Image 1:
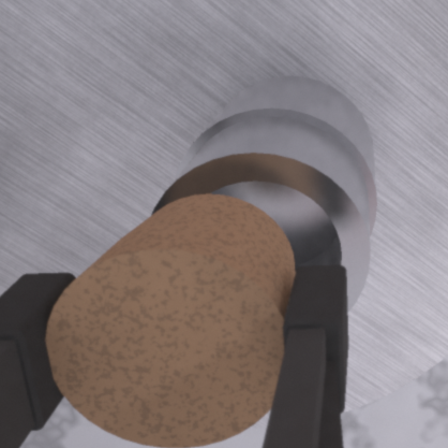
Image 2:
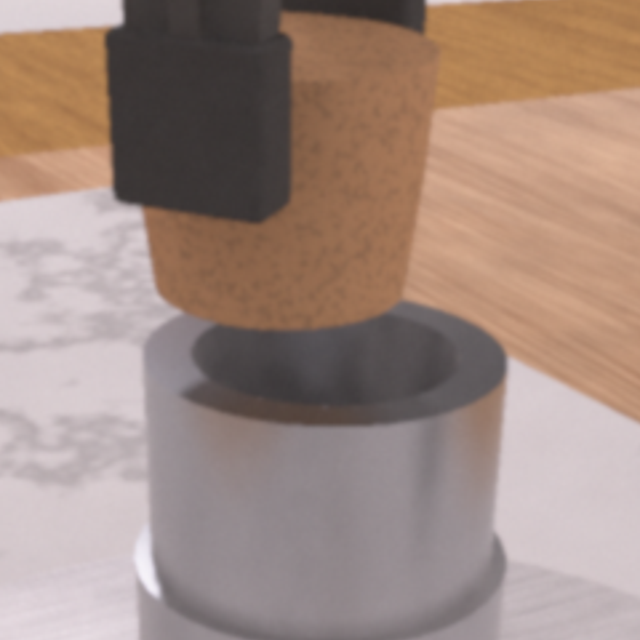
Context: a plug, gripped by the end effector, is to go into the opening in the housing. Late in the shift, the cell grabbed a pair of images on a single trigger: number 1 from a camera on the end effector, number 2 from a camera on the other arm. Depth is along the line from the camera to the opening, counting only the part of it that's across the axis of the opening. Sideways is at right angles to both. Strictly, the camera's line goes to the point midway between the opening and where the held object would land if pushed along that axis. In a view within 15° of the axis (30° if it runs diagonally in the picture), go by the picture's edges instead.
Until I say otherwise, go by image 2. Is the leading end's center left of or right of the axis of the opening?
left
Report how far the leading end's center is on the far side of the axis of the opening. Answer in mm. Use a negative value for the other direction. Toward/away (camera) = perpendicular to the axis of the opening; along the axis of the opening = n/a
-4.4
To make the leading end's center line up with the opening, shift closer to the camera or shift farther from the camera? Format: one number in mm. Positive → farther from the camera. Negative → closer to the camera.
4.4
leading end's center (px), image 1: [215, 266]
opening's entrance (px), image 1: [260, 257]
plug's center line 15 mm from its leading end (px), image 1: [192, 312]
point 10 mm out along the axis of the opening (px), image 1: [251, 282]
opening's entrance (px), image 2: [326, 352]
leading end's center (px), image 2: [280, 283]
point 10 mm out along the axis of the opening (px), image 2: [328, 269]
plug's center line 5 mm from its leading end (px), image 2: [280, 239]
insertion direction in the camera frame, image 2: [-0.04, 0.85, 0.52]
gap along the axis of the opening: 9.8 mm
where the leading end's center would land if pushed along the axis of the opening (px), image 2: [279, 365]
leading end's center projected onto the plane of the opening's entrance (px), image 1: [226, 242]
